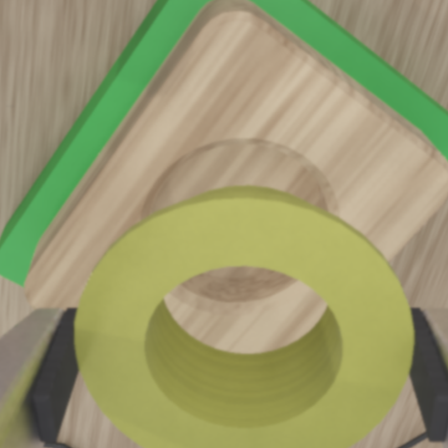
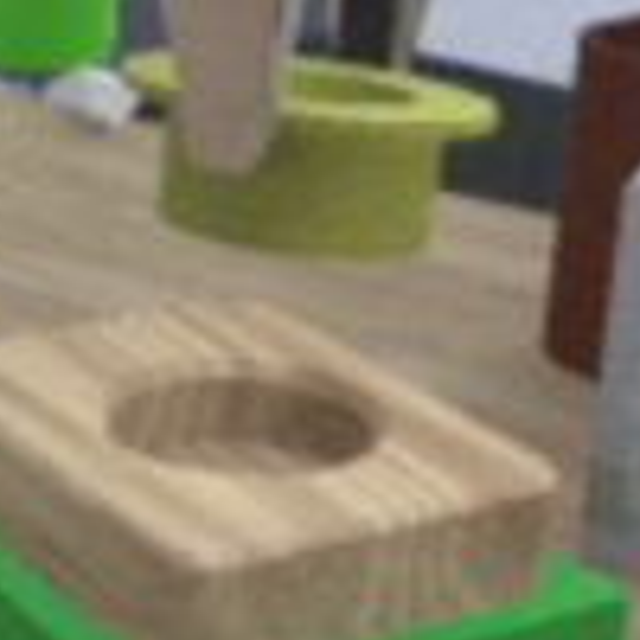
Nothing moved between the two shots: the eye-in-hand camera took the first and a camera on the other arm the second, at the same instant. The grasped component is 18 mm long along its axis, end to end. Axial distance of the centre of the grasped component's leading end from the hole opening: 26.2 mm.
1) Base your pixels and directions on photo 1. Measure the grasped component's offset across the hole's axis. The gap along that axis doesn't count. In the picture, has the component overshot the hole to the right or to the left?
It has overshot to the left.
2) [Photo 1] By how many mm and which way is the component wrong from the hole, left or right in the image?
1 mm left
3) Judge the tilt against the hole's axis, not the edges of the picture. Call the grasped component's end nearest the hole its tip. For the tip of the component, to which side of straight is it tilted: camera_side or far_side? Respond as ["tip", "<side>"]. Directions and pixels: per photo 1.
["tip", "far_side"]
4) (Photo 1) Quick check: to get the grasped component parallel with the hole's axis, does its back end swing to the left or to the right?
right
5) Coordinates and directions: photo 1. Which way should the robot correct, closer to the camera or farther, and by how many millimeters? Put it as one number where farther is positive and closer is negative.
+5 mm
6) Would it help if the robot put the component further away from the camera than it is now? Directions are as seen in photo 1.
Yes
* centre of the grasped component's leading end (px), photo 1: (246,283)
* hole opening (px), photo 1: (240,232)
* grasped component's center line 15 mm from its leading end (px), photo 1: (244,338)
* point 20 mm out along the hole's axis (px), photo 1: (251,288)
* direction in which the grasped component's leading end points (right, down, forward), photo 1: [0.02, -0.45, 0.89]
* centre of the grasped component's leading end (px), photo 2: (291,226)
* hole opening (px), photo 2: (240,413)
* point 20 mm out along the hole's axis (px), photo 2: (249,269)
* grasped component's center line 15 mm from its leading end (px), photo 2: (306,109)
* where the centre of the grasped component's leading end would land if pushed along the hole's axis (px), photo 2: (278,416)
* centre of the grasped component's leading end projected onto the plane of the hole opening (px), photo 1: (233,210)
